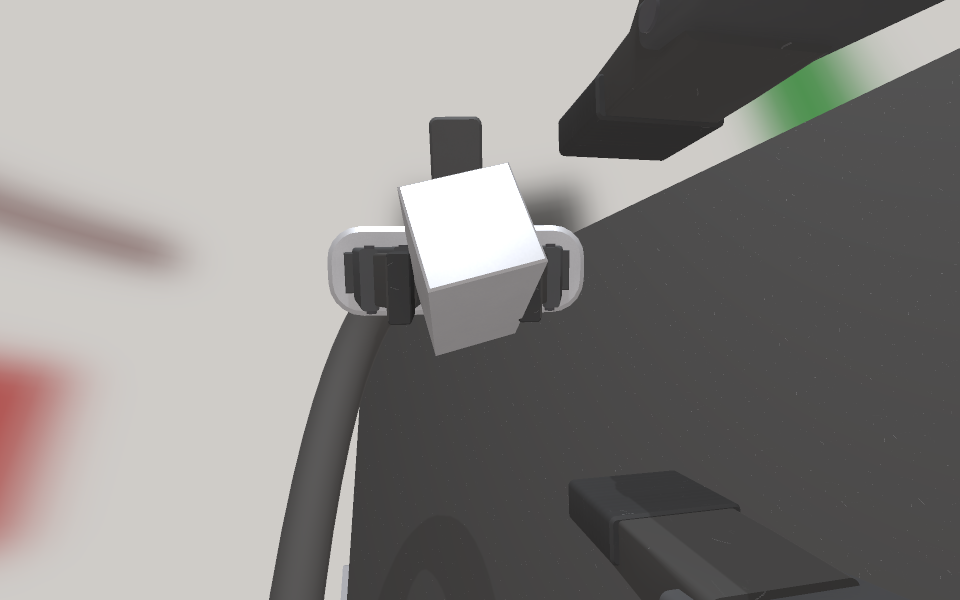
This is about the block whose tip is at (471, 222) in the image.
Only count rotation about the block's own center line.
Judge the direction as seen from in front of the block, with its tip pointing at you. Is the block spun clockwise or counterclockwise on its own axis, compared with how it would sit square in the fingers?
counterclockwise
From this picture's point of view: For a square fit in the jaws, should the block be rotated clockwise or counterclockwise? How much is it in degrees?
clockwise, 15 degrees
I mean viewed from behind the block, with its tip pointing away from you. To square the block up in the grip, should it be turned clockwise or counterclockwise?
counterclockwise
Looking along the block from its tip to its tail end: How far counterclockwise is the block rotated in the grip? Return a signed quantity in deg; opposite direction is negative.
15
